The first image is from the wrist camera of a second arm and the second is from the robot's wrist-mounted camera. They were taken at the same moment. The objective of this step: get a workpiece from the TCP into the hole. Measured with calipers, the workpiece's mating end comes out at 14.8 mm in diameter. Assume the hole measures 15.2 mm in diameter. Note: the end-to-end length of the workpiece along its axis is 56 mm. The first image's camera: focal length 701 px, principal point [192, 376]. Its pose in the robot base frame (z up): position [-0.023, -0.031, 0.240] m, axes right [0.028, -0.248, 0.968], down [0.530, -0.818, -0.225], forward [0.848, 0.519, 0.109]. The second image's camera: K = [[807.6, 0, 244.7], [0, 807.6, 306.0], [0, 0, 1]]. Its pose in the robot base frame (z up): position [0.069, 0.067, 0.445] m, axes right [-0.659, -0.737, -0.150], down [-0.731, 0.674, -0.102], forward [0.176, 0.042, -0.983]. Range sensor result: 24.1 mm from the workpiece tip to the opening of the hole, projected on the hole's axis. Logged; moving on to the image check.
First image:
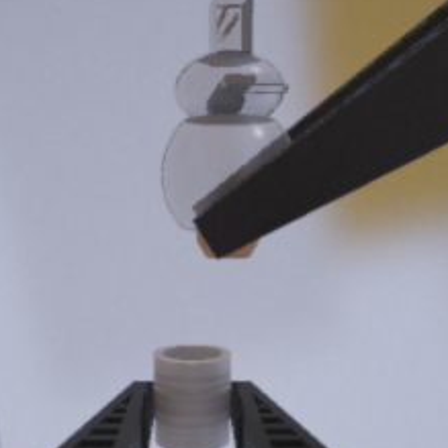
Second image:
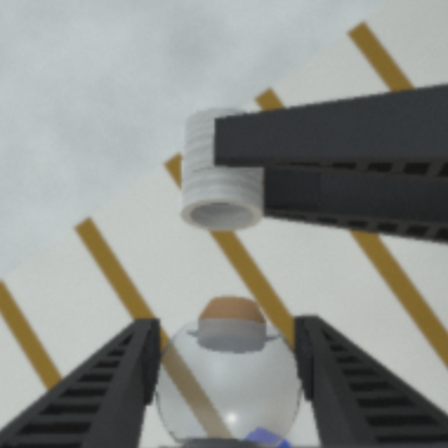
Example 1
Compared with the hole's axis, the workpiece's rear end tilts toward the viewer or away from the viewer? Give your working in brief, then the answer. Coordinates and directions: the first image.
If it were straight, the workpiece would be seen about 83° from end-on
It's seen about 86° from end-on
Its rear end leans 86 - 83 = 3° away from the viewer, so its tip points toward the viewer
=> away

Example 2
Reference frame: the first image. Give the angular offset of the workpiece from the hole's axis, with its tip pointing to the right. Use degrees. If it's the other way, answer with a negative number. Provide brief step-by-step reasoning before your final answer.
Tip at [227, 257]
50 mm back along its center line: [229, 26]
If it were straight, that would be at [230, 24]
The difference has a component of 1.0 px to the left
At about 4.61 px/mm, that's 1.0 / 4.61 = 0.2 mm
Its rear end leans asin(0.2 / 50) = 0° that way
=> 0

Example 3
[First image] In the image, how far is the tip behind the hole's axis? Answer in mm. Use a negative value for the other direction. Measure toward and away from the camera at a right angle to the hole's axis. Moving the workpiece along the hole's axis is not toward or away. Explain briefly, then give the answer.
The first image: tip at [227, 257], hole at [192, 352]
The second image: tip at [233, 303], hole at [221, 215]
Let g be the gap along the axis, d the offset away from the first image's camera, and s the offset to the right in the first image
s ≈ 8.5 mm
In the first image it looks 22.6 mm out along the axis: 0.97 g + 0.25 d - 0.01 s = 22.6
In the second image it looks 2.9 mm across the axis (right is positive): -1.0 d + 0.01 s = 2.9
Solving: g = 24.1 mm, d = -2.8 mm
=> -2.8

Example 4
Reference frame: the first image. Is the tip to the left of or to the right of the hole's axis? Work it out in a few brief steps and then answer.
Tip at [227, 257], hole at [192, 352]
Gap along the axis ≈ 24.1 mm
Pushed straight in, it lands at [226, 355]
Its miss has a component of 34.4 px to the right
Scale that way ≈ 4.05 px/mm
Offset = 34.4 / 4.05 = 8.5 mm
=> right
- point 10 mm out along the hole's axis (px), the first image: [192, 313]
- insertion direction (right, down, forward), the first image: [0.00, 0.96, 0.28]
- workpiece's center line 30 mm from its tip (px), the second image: [224, 441]
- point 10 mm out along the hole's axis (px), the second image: [221, 255]
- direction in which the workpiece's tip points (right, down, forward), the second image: [0.05, -0.96, 0.28]
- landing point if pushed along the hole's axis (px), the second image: [234, 201]

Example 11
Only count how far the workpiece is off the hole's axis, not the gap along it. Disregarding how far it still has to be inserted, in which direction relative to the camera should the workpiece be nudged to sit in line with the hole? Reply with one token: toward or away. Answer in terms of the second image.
away

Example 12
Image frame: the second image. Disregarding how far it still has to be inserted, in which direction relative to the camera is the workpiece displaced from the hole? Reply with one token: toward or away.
toward
